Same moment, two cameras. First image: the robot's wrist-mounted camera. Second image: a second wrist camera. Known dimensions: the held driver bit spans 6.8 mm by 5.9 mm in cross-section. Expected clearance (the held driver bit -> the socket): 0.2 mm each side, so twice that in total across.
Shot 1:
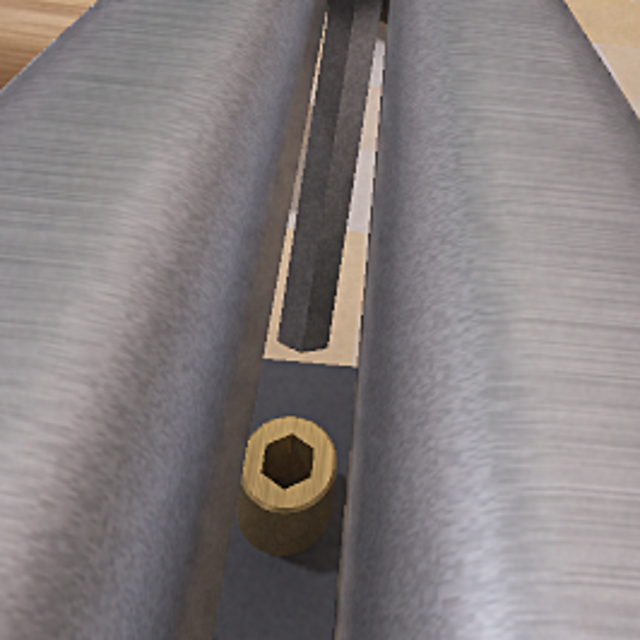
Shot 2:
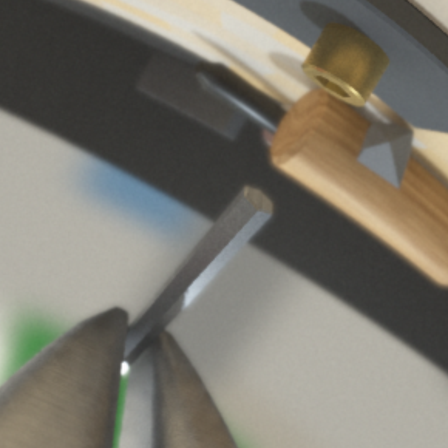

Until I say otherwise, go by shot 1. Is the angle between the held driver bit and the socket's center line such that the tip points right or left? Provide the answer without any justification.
left
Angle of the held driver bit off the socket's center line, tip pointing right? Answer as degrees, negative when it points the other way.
-4
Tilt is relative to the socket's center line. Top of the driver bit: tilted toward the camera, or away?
Away
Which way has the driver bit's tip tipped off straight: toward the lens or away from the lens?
Toward the lens, by 23°.
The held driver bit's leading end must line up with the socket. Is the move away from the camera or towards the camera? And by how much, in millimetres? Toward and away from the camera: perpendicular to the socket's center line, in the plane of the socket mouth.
1 mm away
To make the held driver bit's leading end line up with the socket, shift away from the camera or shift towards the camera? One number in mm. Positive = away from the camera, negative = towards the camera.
1
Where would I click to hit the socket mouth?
(288, 460)
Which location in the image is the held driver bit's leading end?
(303, 339)
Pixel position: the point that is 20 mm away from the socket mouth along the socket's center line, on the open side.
(297, 353)
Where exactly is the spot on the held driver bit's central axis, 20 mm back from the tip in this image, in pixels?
(329, 170)
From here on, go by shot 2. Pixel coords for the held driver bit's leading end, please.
(260, 198)
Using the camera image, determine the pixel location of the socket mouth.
(332, 86)
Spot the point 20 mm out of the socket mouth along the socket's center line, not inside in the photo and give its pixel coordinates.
(272, 184)
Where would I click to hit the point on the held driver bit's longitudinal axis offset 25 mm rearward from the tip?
(184, 284)
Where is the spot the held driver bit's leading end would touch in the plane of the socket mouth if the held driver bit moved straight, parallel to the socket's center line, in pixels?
(330, 84)
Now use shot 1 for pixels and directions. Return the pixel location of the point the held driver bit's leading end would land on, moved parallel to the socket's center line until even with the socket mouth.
(292, 465)
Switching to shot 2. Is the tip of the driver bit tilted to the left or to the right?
The tip is tilted to the right.
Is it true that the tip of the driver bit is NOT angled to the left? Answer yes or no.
yes
